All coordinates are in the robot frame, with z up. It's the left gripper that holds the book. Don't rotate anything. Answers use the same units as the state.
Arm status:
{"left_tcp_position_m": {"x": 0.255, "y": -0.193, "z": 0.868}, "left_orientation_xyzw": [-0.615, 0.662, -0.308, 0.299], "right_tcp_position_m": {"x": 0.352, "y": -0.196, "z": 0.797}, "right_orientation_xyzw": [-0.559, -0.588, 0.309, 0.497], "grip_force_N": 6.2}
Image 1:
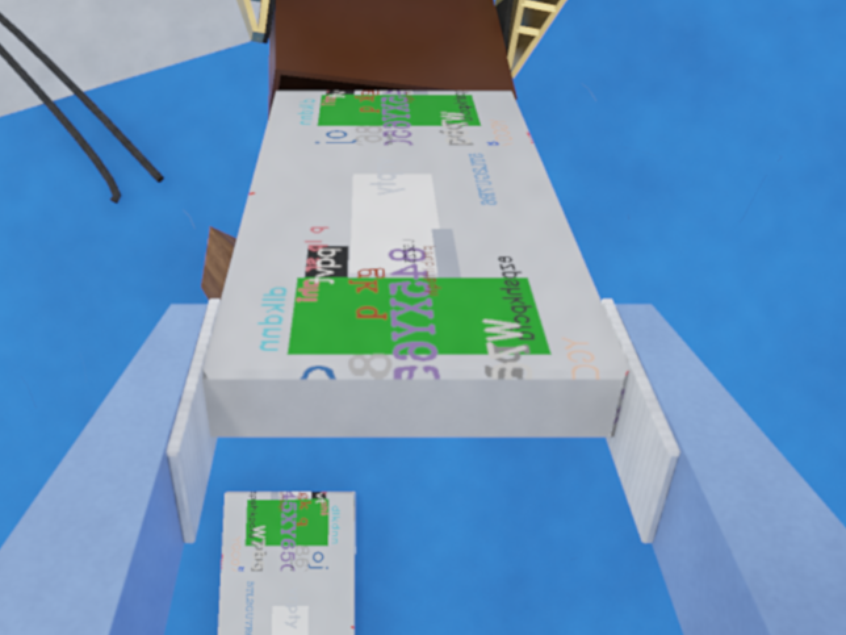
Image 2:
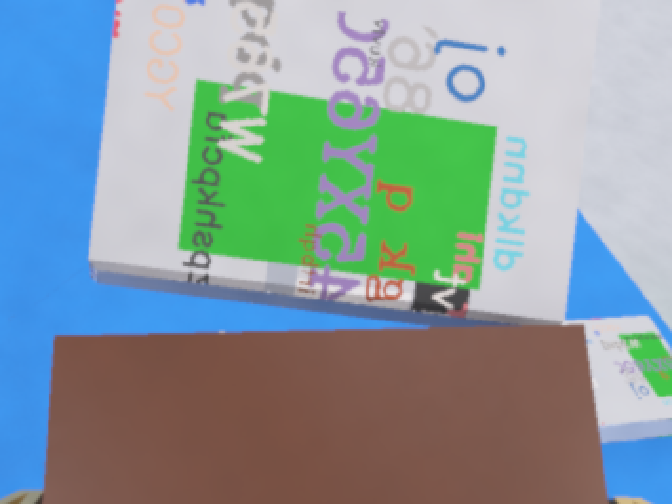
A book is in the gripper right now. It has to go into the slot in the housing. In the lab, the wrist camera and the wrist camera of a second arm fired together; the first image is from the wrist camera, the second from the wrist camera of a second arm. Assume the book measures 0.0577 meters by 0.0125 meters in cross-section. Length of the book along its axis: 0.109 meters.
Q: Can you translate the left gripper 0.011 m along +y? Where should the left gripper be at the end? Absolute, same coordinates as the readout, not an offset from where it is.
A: {"x": 0.255, "y": -0.182, "z": 0.868}
